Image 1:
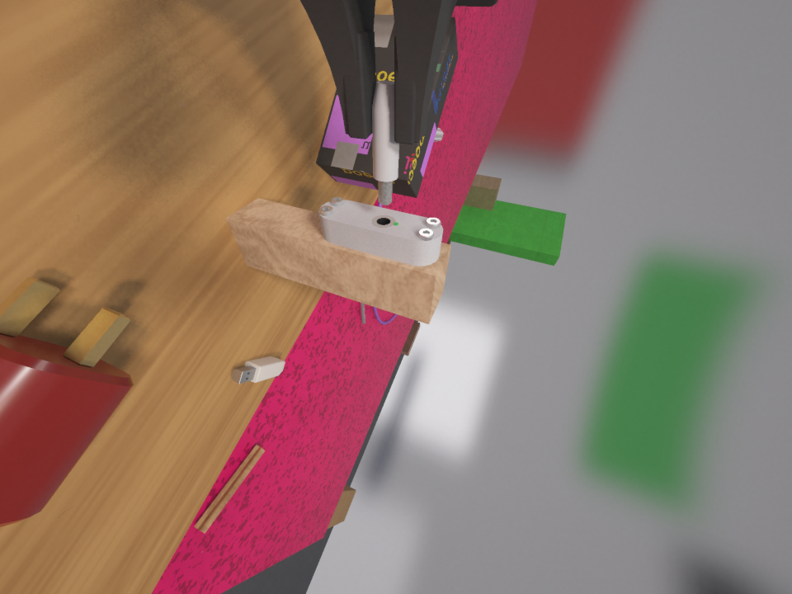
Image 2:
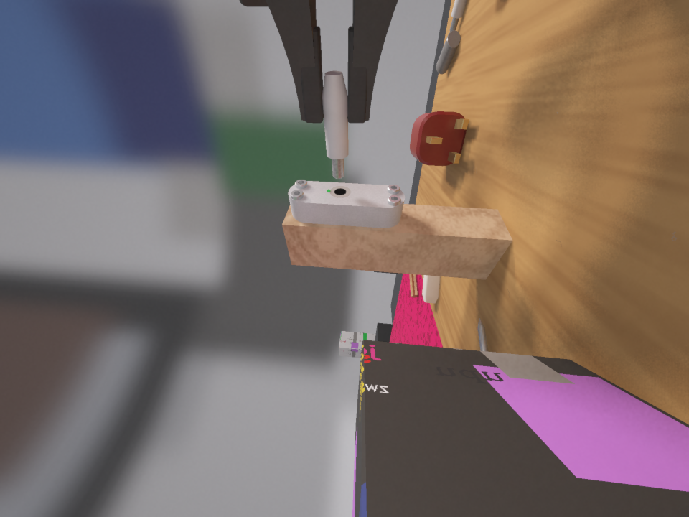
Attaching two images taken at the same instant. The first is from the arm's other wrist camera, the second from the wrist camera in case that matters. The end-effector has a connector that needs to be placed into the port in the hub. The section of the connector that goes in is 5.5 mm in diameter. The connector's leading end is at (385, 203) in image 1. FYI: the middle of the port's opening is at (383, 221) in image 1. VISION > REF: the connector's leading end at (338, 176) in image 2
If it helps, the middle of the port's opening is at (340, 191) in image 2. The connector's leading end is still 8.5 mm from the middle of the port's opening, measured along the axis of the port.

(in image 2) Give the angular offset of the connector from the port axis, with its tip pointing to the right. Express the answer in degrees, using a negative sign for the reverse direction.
2
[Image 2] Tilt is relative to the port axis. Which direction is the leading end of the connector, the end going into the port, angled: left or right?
right
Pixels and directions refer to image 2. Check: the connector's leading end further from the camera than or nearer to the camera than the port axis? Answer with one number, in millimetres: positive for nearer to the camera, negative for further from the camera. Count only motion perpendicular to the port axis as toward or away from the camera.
0.3
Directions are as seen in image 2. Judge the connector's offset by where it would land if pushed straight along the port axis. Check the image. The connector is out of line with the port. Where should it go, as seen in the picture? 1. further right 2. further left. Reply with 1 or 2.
1
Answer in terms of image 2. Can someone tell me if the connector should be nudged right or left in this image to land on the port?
It should be nudged right.
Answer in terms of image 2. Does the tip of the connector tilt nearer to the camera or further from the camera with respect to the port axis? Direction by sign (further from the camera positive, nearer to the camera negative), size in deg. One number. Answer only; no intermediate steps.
0
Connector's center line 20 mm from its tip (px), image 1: (385, 151)
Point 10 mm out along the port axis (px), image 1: (383, 199)
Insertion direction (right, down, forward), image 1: [-0.01, 0.71, 0.71]
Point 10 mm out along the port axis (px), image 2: (340, 173)
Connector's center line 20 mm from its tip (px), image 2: (336, 133)
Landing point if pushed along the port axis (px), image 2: (338, 192)
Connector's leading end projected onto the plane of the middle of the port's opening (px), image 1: (385, 221)
